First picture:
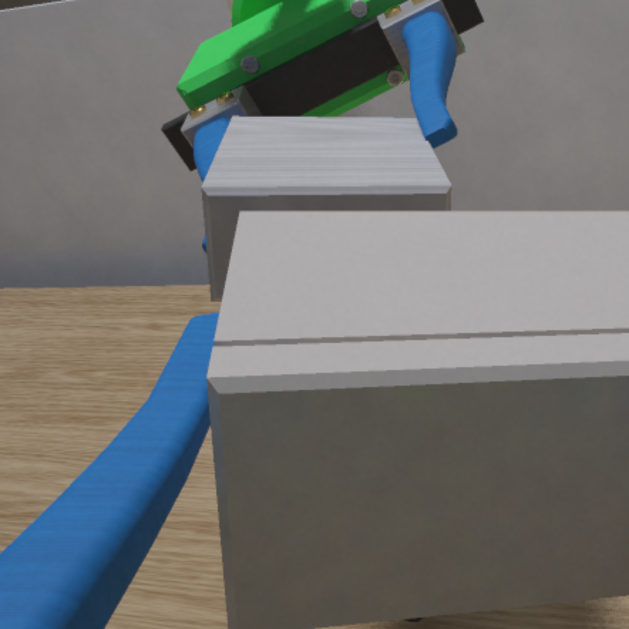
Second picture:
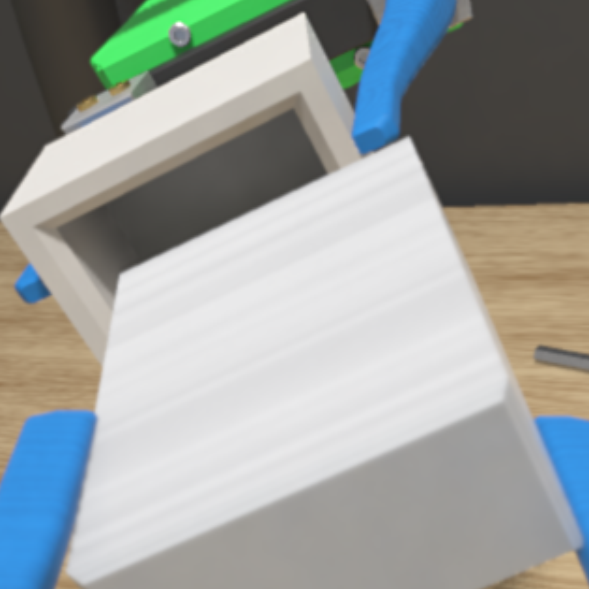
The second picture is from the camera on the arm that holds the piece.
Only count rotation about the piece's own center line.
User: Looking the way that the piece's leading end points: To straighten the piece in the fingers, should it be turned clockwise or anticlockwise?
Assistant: clockwise

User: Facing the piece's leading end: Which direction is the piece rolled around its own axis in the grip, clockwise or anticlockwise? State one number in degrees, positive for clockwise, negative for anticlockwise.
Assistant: 28
